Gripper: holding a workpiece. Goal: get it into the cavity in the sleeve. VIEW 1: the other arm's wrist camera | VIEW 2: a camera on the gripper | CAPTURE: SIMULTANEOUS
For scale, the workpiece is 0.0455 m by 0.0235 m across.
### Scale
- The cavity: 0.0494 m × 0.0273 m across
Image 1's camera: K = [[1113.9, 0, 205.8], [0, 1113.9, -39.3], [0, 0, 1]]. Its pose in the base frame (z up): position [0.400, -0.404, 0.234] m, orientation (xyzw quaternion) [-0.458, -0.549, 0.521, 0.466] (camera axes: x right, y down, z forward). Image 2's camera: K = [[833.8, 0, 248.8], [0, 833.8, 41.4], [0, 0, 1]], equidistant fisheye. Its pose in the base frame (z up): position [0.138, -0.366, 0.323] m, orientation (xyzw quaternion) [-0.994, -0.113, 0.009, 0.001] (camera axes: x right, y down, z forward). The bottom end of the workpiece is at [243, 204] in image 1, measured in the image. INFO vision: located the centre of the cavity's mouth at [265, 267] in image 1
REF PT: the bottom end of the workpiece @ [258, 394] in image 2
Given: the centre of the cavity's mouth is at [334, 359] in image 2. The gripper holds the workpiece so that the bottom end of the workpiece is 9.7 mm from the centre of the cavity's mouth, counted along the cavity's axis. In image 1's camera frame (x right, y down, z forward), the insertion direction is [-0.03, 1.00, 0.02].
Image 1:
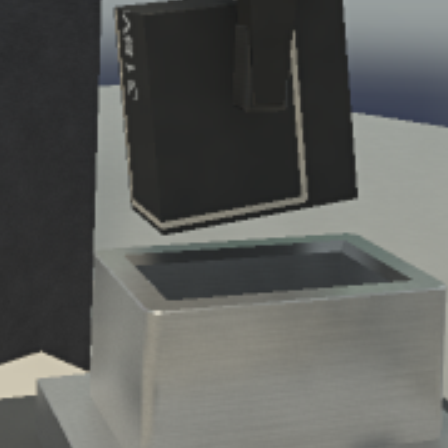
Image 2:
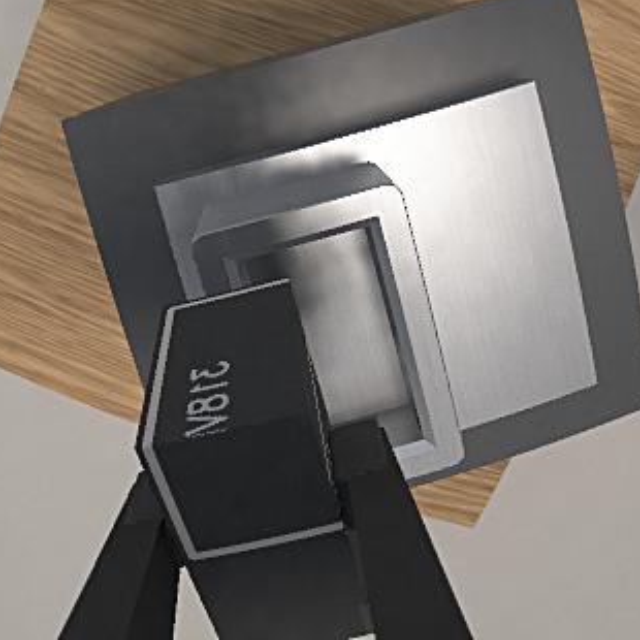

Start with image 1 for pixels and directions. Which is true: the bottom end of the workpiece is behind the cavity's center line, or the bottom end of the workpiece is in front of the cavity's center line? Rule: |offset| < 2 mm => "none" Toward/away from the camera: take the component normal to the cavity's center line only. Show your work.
Image 1: leading end at [243, 204], cavity at [265, 267]
Image 2: leading end at [258, 394], cavity at [334, 359]
Let g be the gap along the axis, d the offset away from image 1's camera, and s the offset to the right in image 1
s ≈ -5.2 mm
In image 1 it looks 13.4 mm out along the axis: 0.96 g + 0.28 d = 13.4
In image 2 it looks -15.5 mm across the axis (right is positive): -0.94 d + 0.35 s = -15.5
Solving: g = 9.7 mm, d = 14.6 mm
So: behind
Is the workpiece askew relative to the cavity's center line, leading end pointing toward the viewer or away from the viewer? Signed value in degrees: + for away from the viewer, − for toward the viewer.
3
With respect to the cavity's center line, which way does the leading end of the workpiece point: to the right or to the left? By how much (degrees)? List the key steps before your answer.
Leading end at [243, 204]
30 mm back along its center line: [232, 71]
If it were straight, that would be at [247, 70]
The difference has a component of 15.4 px to the left
At about 4.48 px/mm, that's 15.4 / 4.48 = 3.4 mm
Its back end leans asin(3.4 / 30) = 7° that way, so its leading end points to the right
So: 7 degrees right
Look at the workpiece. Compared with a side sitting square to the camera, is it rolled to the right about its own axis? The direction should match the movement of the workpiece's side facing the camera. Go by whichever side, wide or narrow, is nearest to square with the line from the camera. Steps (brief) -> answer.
Across its leading end, its midline runs from [146, 222] to [334, 187]
Square to the camera, that would run from [142, 212] to [344, 196]
So it's rolled about 21° to the right
So: yes
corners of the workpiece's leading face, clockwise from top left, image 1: [131, 209], [312, 176], [358, 198], [162, 236]
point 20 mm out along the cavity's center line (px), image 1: [268, 173]
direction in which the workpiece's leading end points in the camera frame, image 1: [0.08, 0.99, 0.06]
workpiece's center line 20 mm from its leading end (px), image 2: [260, 453]
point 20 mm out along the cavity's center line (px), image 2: [343, 400]
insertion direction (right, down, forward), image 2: [0.02, 0.00, 1.00]
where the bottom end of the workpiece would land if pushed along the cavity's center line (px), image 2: [258, 375]
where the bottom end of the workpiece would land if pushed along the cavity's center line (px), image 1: [241, 247]
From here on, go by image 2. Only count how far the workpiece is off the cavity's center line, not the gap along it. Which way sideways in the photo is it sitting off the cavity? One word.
left
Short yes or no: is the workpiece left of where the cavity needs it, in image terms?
Yes
